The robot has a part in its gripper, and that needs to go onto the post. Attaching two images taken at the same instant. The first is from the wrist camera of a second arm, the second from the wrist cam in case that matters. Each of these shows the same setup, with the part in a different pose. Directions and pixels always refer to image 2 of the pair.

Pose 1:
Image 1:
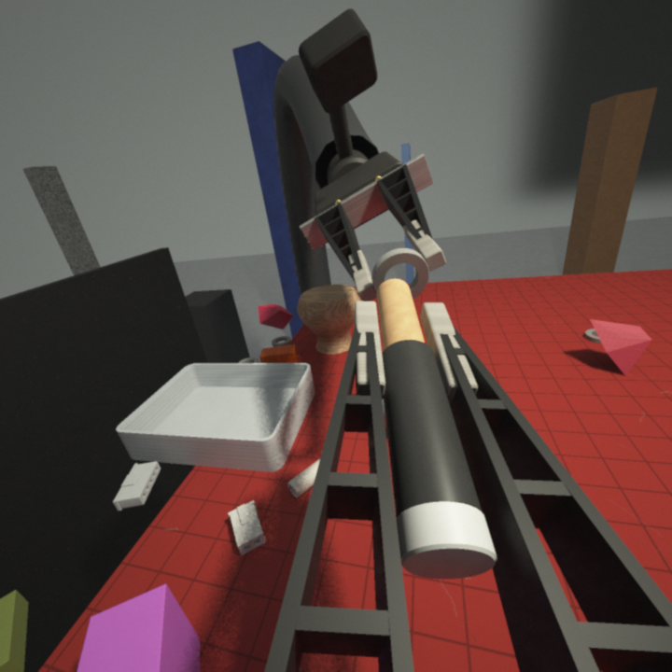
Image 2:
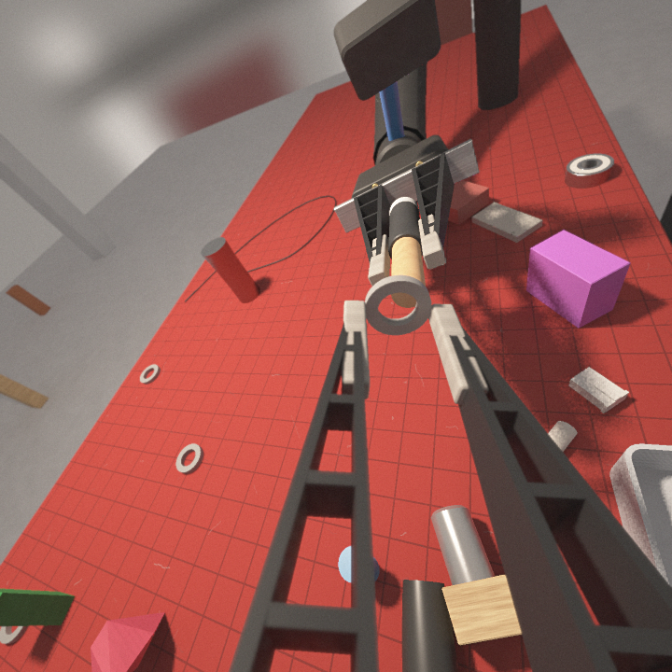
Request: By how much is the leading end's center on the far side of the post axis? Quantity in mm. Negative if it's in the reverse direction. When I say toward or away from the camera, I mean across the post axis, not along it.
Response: -1
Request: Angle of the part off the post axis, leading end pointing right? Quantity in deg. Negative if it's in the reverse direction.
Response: -6
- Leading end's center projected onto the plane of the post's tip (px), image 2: [396, 292]

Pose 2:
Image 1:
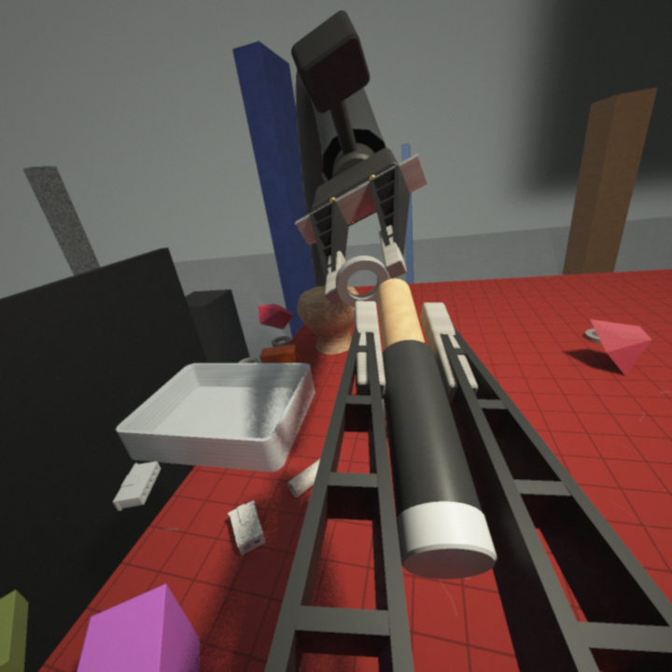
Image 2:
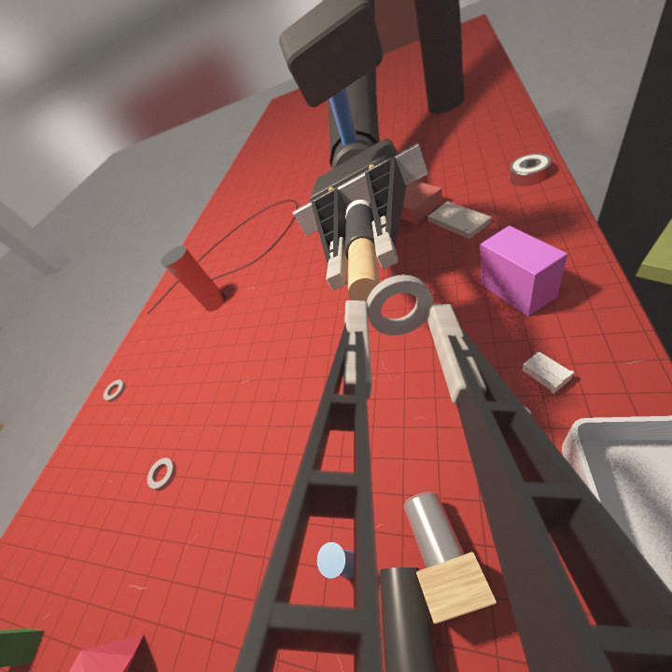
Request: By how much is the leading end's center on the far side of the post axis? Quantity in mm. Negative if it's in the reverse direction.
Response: 0
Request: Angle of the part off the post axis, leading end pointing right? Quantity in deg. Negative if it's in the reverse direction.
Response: -8
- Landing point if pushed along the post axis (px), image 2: [394, 287]
